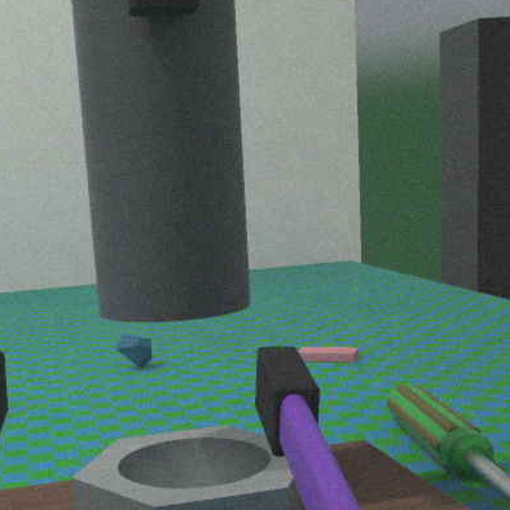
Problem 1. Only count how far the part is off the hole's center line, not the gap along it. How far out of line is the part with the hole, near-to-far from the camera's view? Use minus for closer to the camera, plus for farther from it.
+2.6 mm
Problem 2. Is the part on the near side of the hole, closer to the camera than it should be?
No
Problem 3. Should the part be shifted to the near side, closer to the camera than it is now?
Yes
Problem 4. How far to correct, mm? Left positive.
-2.2 mm
